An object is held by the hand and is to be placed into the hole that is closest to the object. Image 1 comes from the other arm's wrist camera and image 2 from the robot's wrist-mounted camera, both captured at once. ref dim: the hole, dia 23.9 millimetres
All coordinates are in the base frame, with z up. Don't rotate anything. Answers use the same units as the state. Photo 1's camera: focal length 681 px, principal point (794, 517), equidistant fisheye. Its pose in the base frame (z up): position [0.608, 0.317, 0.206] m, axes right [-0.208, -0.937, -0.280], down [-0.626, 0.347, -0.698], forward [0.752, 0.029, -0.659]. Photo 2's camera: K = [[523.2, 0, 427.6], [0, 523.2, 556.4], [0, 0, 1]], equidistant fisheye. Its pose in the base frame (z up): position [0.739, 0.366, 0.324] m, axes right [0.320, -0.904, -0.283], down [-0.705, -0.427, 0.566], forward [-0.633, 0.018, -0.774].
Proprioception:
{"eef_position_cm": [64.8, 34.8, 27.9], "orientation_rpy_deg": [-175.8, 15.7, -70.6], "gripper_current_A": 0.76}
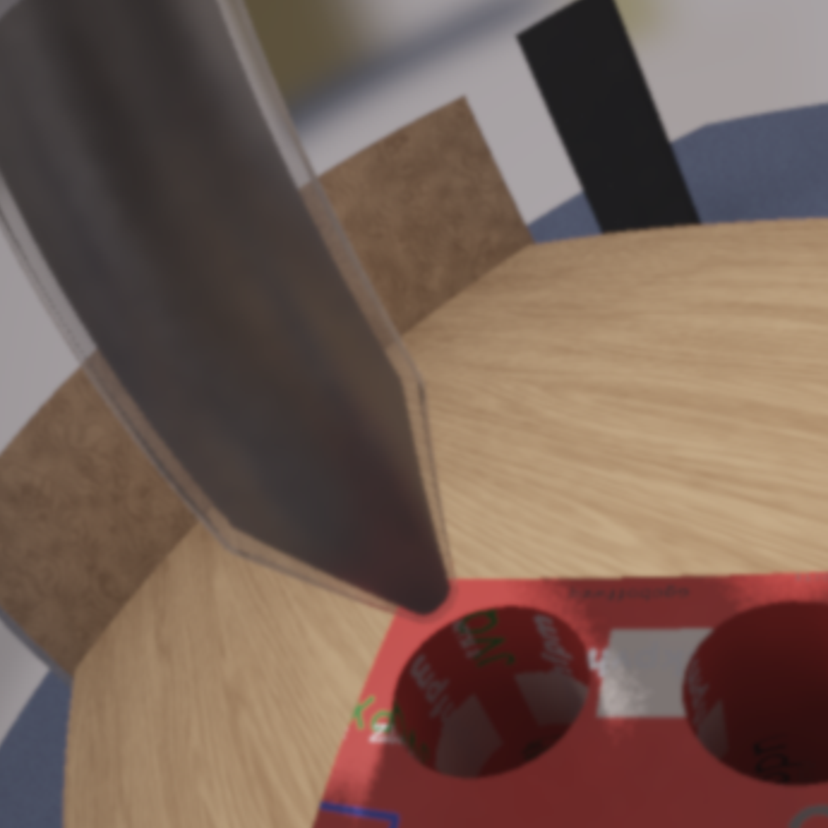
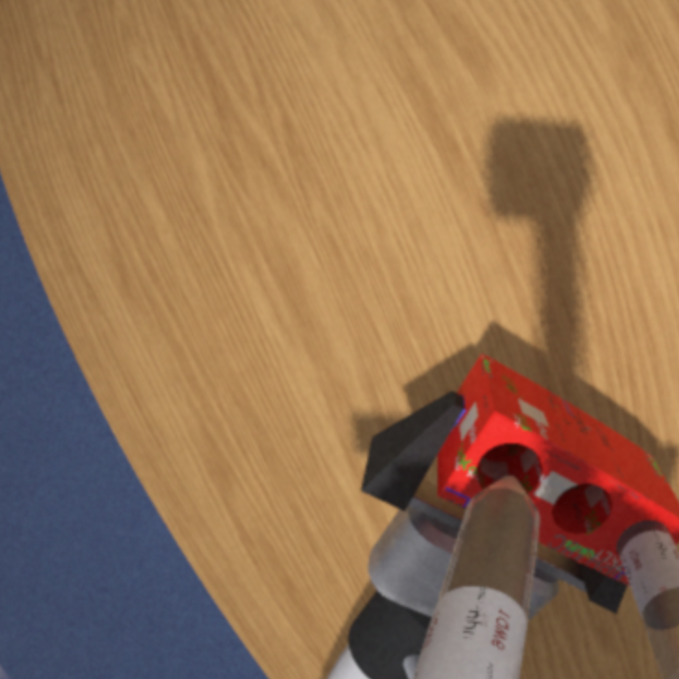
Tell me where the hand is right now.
[64.8, 34.8, 27.9]
